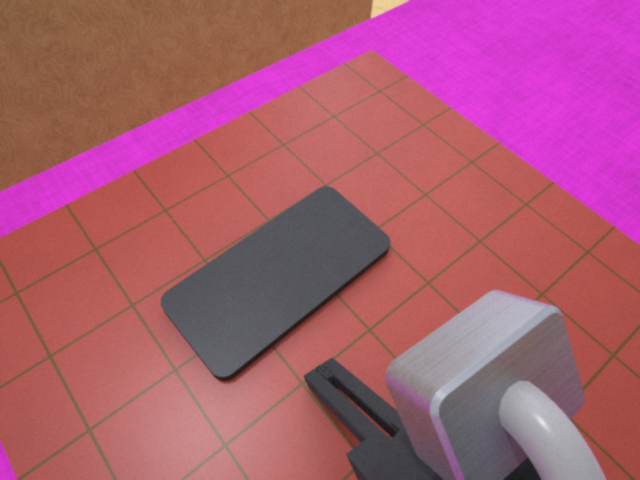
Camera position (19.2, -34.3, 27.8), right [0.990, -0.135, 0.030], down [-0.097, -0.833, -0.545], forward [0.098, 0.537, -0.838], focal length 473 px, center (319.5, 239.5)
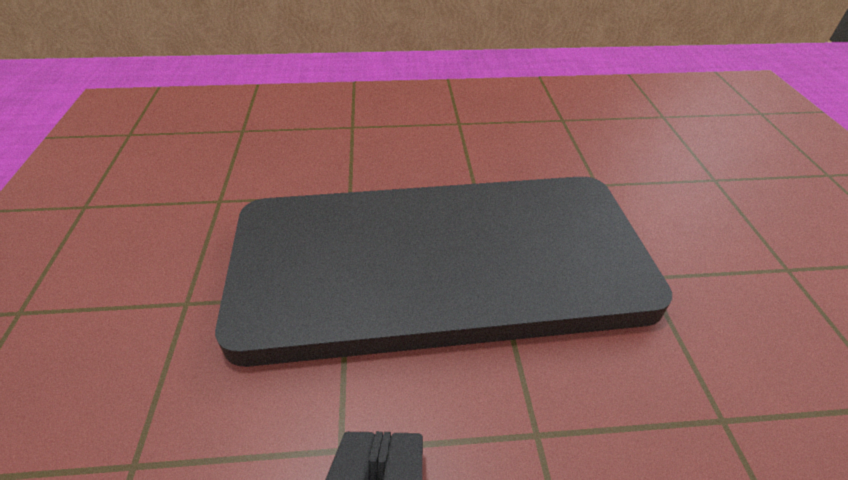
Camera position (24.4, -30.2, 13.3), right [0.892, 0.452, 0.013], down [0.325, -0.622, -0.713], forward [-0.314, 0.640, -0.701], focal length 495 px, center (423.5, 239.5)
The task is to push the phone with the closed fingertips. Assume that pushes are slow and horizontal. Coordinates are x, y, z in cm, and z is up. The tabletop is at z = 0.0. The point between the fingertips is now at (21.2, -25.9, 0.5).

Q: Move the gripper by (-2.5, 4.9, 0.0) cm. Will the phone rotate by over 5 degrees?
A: Yes

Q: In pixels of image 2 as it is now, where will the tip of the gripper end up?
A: (391, 287)

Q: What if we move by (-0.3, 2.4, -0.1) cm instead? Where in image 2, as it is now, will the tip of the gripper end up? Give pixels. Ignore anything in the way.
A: (417, 373)

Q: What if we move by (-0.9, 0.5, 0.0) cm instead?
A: (362, 418)

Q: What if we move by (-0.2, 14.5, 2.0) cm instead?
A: (550, 118)
